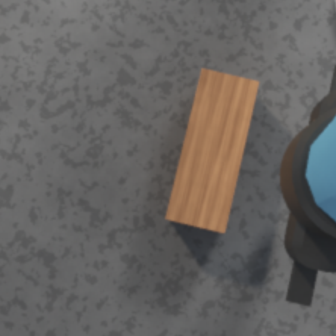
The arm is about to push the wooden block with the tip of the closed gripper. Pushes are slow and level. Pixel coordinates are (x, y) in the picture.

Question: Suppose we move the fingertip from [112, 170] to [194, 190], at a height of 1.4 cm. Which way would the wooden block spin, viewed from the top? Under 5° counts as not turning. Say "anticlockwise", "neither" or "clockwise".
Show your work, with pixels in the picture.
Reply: In the picture, it goes mostly right.
The center of mass is at [212, 152].
The push's line passes below the center of mass.
Pushing right, below the center of mass, turns it counterclockwise.
Answer: anticlockwise
